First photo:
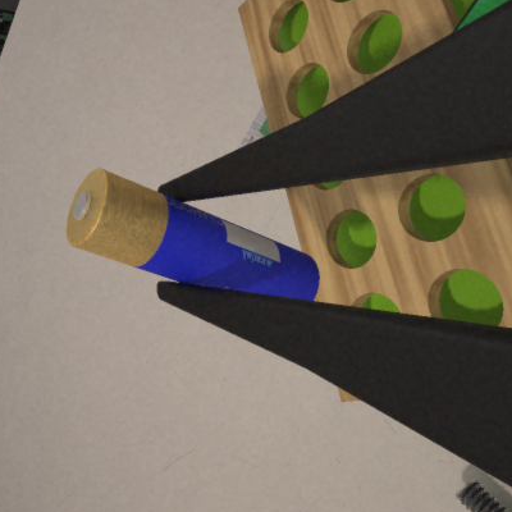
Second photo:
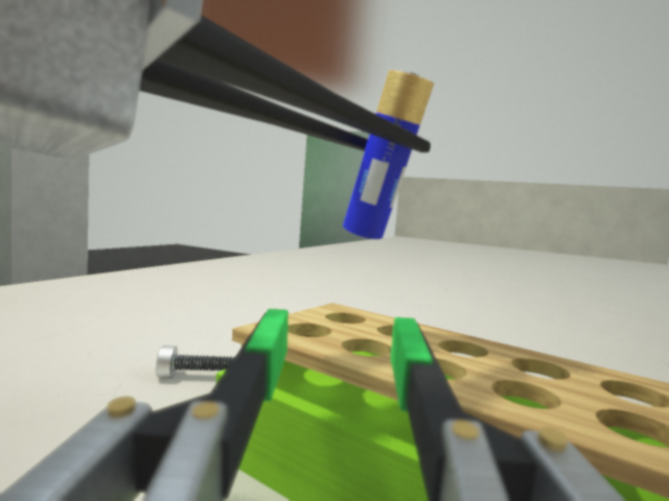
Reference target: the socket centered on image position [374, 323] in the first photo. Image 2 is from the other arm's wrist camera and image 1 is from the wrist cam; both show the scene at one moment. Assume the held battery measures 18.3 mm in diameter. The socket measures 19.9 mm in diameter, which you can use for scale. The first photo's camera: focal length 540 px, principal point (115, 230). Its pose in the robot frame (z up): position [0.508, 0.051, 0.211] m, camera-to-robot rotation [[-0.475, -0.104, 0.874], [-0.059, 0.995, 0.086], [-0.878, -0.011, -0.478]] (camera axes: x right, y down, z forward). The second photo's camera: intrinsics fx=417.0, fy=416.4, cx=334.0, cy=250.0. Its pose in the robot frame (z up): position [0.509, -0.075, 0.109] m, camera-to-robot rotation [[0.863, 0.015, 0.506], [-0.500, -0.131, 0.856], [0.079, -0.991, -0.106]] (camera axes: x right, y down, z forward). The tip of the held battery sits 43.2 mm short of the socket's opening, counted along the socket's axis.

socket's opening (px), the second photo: (345, 317)

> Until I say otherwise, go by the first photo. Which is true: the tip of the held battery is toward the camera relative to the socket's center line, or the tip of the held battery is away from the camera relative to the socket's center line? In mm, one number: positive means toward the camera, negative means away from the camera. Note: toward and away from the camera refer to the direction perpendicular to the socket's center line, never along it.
8.9

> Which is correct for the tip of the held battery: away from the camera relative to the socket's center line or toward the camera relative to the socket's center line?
toward

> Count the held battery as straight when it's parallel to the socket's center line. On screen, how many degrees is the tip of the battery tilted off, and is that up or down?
17.2°, down
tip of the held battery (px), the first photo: (293, 284)
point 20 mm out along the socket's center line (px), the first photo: (332, 328)
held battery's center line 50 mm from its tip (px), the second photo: (399, 115)
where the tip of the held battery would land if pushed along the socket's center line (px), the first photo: (393, 279)
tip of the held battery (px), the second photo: (362, 231)
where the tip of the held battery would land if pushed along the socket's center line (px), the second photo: (354, 327)
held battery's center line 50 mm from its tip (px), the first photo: (141, 227)
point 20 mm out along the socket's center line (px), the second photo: (348, 277)

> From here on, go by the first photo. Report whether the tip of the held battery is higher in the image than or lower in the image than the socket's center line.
higher

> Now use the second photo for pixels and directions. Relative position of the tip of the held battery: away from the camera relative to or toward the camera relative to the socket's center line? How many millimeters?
toward, 15.3 mm

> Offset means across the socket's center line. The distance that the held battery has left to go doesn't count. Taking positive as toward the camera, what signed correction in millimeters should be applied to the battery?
-15.3 mm
